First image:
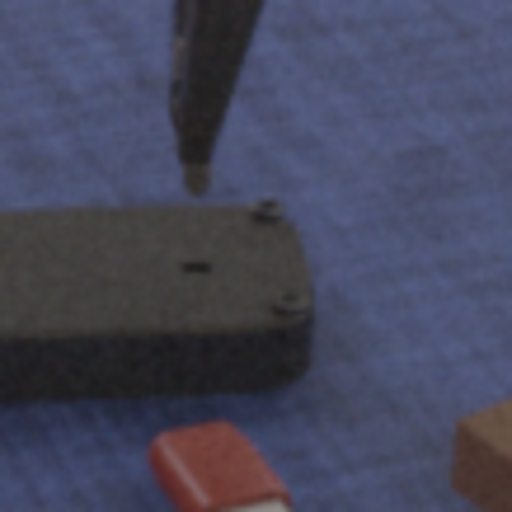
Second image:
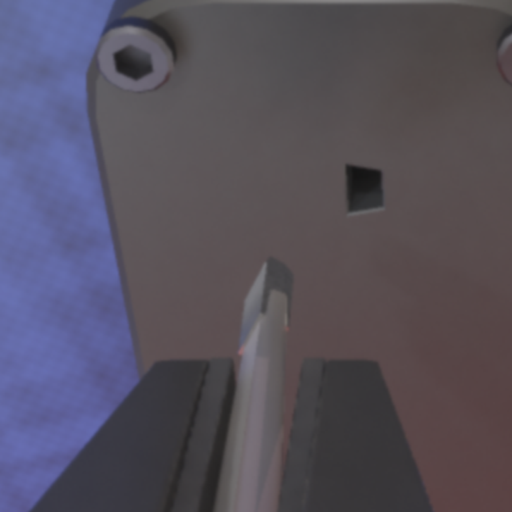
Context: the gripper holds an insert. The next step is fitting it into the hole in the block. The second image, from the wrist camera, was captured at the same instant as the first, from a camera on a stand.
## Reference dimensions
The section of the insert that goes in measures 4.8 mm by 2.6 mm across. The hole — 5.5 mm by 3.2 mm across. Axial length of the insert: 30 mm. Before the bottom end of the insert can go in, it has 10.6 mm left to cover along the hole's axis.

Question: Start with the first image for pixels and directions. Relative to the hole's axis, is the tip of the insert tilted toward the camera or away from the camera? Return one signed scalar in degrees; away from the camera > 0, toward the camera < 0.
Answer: 2

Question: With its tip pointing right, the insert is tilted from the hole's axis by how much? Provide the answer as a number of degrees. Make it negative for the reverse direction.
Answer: 0

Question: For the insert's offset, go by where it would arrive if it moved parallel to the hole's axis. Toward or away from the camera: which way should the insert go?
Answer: Toward the camera

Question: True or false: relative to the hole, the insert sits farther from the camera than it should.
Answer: True

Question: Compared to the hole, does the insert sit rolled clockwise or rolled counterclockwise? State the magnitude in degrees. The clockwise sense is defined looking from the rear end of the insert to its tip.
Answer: clockwise, 26 degrees

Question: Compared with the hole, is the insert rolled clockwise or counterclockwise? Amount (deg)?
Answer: clockwise, 26 degrees
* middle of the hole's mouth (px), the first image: (197, 267)
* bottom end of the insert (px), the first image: (196, 195)
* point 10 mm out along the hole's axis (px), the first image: (198, 218)
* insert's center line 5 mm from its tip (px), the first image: (196, 171)
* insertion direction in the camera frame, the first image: [-0.04, 0.82, 0.57]
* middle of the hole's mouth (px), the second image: (364, 190)
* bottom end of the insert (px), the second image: (272, 268)
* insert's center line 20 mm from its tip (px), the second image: (251, 457)
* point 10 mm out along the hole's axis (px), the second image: (356, 265)
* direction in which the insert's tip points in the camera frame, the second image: [-0.04, -0.60, 0.80]
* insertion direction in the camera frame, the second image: [0.00, -0.59, 0.81]
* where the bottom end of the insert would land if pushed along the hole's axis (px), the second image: (286, 188)
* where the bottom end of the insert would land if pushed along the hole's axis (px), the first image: (194, 247)

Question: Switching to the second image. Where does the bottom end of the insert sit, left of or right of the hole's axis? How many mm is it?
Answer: left, 7 mm

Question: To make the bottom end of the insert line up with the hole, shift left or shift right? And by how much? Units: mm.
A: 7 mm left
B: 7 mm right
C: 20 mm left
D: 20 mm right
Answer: B
